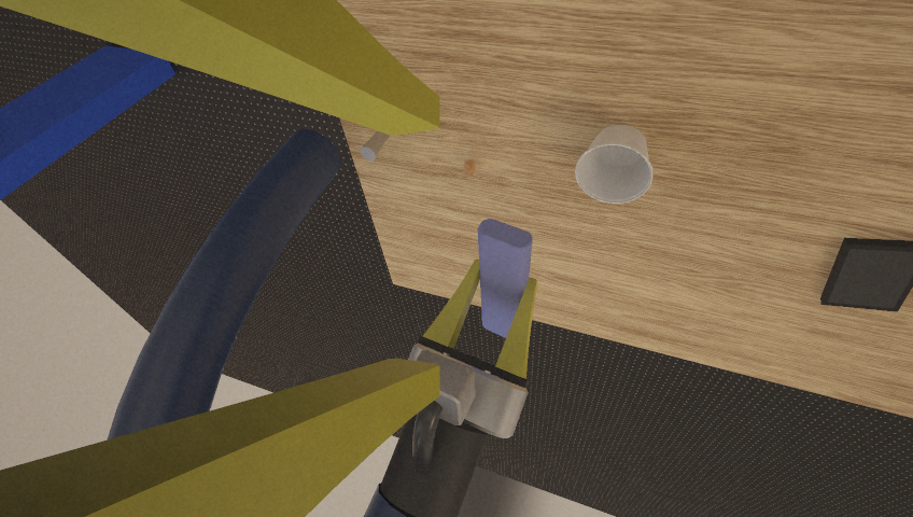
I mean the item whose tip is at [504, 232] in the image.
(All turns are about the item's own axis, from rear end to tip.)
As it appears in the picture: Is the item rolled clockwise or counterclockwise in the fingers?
Clockwise

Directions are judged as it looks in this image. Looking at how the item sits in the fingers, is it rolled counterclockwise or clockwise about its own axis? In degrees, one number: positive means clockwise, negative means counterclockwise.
4
